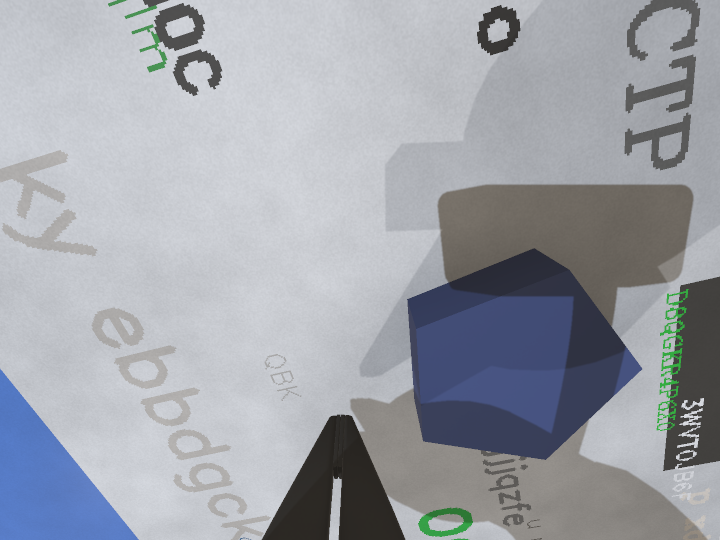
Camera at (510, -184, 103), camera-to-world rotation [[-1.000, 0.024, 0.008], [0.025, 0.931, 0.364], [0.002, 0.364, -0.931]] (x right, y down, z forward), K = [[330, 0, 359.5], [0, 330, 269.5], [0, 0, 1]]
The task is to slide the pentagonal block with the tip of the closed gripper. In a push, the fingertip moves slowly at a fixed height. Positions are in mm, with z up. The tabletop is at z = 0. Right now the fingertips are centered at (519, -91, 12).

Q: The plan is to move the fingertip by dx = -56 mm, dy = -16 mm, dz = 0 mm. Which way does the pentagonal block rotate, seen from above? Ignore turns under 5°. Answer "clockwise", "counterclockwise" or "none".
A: counterclockwise
